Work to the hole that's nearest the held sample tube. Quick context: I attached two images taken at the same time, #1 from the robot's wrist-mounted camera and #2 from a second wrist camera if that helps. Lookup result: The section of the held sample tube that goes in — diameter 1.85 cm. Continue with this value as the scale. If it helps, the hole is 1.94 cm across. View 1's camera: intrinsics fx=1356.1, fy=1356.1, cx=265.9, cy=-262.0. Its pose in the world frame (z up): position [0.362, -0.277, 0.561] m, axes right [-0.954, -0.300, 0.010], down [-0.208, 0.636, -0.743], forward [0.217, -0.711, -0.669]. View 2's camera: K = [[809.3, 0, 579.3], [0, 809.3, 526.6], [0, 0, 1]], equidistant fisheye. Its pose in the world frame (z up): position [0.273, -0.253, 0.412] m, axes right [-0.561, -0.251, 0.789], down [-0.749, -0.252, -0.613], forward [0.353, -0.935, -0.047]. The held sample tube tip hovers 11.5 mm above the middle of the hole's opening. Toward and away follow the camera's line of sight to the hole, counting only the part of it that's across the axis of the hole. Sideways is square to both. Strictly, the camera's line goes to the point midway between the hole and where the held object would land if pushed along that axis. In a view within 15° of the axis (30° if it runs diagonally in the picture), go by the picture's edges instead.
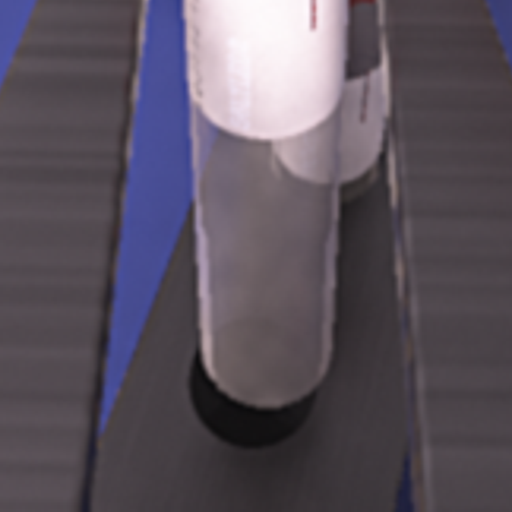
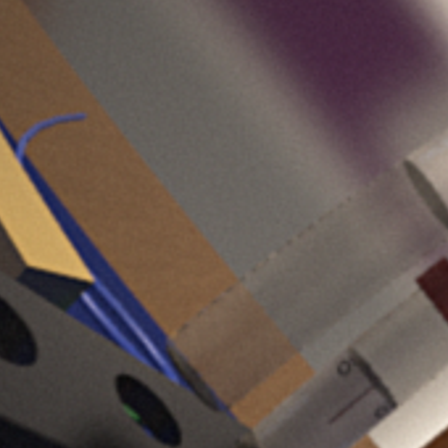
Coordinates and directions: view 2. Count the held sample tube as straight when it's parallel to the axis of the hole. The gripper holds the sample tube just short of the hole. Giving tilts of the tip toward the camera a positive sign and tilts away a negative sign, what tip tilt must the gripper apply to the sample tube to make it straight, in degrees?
-7°

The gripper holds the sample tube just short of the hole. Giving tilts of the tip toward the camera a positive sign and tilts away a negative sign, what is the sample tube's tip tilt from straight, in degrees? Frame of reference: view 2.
+7°

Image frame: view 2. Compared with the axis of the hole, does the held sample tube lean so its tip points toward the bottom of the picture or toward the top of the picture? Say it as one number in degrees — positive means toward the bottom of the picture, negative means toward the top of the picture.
-3

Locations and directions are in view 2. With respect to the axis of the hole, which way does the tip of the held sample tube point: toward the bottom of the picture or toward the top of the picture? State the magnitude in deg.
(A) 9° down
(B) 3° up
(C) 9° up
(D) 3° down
B

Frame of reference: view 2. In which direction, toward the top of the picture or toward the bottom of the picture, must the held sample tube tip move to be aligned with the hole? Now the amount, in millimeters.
Up, 1.6 mm

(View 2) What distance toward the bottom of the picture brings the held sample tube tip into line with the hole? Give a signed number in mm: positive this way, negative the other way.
-1.6

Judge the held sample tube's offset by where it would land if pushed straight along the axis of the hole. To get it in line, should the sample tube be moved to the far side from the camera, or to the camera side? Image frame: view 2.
To the far side from the camera, 1.1 mm.

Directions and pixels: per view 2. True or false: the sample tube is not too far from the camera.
True
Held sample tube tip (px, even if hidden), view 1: (266, 347)
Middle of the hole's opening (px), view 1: (252, 380)
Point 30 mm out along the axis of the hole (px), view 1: (253, 286)
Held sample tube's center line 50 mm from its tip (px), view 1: (266, 118)
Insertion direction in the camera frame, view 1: [-0.01, 0.74, 0.67]
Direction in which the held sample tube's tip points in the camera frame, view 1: [0.00, 0.82, 0.57]
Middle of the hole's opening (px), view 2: (148, 409)
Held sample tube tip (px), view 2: (192, 378)
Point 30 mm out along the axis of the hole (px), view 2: (257, 308)
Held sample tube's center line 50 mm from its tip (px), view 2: (397, 220)
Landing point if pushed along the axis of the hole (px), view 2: (152, 417)
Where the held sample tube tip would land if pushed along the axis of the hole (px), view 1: (266, 381)
